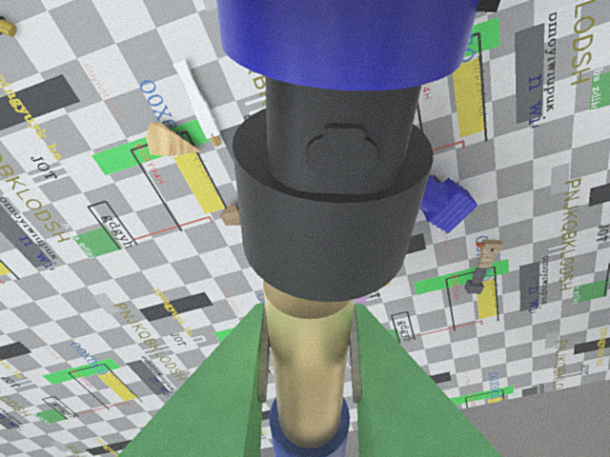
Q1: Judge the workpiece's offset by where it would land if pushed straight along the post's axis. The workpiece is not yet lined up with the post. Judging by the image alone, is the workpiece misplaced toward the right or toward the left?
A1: Toward the right
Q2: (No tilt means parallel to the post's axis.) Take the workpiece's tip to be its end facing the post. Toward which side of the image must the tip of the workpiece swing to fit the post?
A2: Right
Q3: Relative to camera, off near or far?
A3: Near
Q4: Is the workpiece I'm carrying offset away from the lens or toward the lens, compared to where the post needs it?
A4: It's offset toward the lens.
